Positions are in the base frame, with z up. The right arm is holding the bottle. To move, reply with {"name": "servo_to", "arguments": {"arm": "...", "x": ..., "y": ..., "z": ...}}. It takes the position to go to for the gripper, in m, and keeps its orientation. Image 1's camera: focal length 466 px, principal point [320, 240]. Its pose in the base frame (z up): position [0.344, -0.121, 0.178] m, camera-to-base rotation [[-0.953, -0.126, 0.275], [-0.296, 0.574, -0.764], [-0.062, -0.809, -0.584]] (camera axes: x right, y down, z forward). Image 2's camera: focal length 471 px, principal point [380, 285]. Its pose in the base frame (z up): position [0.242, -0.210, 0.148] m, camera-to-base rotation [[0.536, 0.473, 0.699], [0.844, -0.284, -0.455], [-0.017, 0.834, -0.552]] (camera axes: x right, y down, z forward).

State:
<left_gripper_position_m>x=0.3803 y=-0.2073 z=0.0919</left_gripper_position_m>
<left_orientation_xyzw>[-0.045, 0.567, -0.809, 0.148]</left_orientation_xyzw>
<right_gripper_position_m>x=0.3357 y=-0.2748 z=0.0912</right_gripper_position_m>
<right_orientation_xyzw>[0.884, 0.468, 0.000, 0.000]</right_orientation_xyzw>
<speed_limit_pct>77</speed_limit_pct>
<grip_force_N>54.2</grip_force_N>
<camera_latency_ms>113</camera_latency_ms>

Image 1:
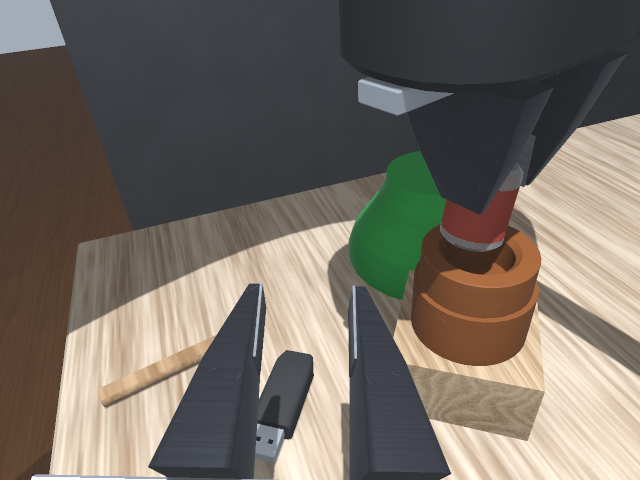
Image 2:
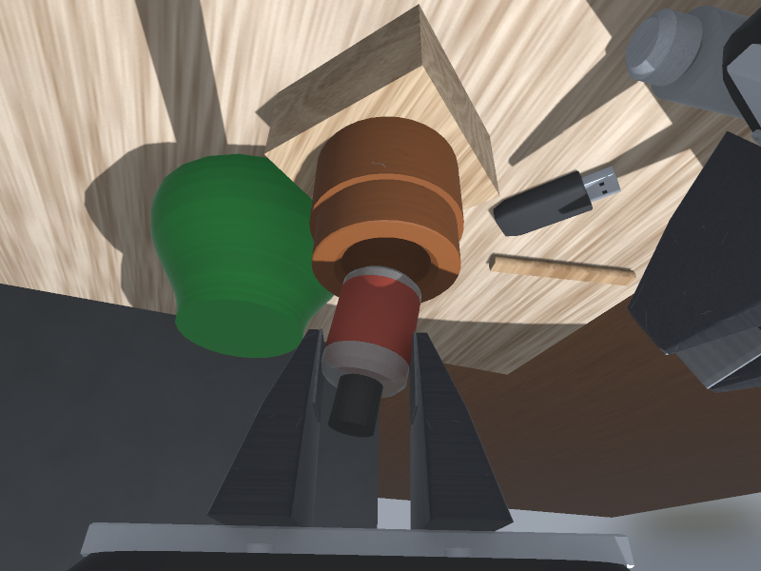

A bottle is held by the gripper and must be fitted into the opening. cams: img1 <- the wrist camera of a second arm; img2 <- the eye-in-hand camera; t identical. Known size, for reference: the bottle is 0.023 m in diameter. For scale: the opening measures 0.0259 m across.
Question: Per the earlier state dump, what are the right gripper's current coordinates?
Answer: x=0.3357 y=-0.2748 z=0.0912
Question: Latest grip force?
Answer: 54.2 N
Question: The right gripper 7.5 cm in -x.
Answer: {"name": "servo_to", "arguments": {"arm": "right", "x": 0.2607, "y": -0.2748, "z": 0.0912}}
